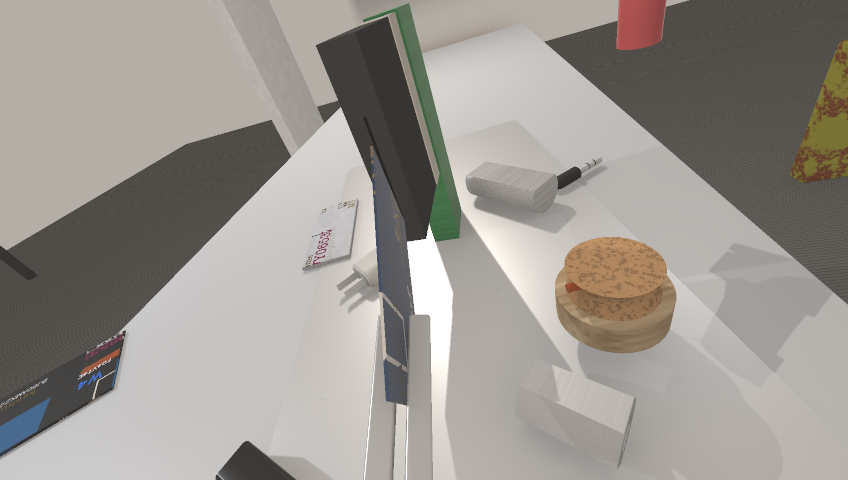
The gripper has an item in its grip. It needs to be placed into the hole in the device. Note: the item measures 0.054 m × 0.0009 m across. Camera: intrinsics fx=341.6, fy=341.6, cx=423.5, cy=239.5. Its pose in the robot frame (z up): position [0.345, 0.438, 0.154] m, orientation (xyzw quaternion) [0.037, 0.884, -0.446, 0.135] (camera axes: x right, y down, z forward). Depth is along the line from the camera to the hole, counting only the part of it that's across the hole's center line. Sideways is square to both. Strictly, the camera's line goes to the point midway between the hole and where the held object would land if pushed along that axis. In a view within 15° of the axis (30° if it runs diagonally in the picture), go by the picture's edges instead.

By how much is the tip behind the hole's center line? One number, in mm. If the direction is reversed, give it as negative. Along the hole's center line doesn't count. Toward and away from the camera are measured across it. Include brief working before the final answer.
Tip at (389, 189), hole at (385, 171)
Gap along the axis ≈ 20.5 mm
Pushed straight in, it lands at (398, 168)
Its miss has a component of 8.8 px toward the viewer
Scale that way ≈ 1.82 px/mm
Offset = 8.8 / 1.82 = 4.8 mm
Answer: -4.8
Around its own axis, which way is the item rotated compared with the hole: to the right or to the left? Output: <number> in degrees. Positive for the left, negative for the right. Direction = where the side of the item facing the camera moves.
-6
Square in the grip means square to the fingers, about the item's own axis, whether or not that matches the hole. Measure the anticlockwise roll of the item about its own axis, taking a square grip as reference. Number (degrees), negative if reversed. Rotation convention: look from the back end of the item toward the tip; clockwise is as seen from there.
+11
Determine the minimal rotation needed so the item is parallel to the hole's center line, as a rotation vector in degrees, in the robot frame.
[26, -2, -7]
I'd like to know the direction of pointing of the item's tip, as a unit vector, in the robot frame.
[0.06, -0.90, 0.43]
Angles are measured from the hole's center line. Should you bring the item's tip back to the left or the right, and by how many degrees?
The right, 22°
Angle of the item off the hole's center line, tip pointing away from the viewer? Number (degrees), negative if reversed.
-16
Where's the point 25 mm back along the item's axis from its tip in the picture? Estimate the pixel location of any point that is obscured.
(394, 238)
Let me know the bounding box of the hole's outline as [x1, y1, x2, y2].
[363, 118, 403, 216]
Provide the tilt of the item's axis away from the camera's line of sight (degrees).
52
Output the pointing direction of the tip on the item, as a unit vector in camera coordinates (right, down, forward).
[-0.12, -0.86, 0.49]
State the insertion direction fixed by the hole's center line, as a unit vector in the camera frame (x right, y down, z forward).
[0.12, -0.61, 0.78]
